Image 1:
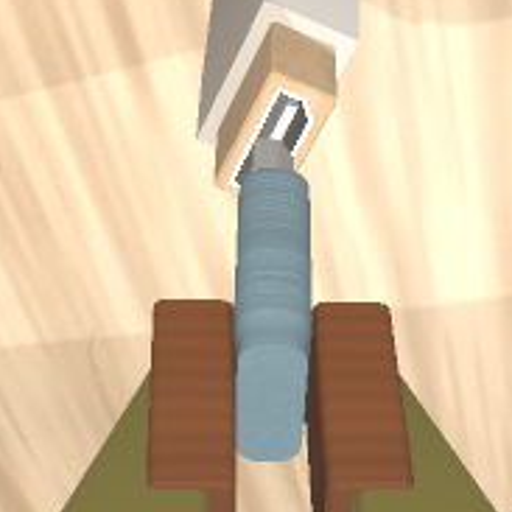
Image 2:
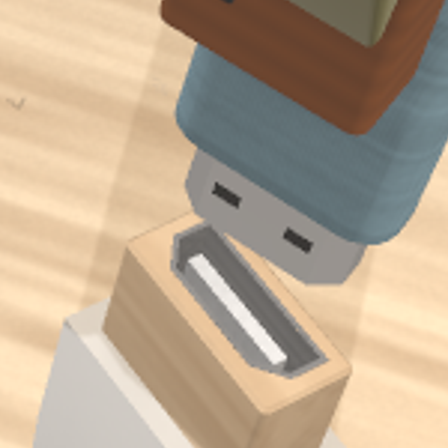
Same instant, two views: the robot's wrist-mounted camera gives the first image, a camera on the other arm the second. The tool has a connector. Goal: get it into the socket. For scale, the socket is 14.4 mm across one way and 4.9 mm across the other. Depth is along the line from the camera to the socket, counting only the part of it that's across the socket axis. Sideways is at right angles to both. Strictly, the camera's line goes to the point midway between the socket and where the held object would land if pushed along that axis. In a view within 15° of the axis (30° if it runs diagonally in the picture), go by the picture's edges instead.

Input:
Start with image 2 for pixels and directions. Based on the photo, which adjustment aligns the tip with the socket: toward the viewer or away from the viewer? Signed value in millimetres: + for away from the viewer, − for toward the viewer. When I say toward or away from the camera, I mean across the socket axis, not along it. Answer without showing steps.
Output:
0.0

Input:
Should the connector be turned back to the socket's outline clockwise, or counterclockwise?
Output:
clockwise

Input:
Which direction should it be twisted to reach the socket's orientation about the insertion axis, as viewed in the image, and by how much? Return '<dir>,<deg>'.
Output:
clockwise,22
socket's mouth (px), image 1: (273, 145)
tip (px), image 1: (272, 188)
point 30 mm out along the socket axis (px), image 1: (270, 303)
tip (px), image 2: (264, 232)
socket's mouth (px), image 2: (239, 302)
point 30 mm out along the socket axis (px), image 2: (327, 52)
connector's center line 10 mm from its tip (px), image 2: (296, 152)
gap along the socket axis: 9.1 mm
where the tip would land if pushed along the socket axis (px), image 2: (239, 302)
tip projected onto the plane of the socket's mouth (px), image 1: (273, 145)

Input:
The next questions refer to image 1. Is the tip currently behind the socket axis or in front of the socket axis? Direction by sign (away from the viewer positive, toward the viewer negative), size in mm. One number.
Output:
0.0
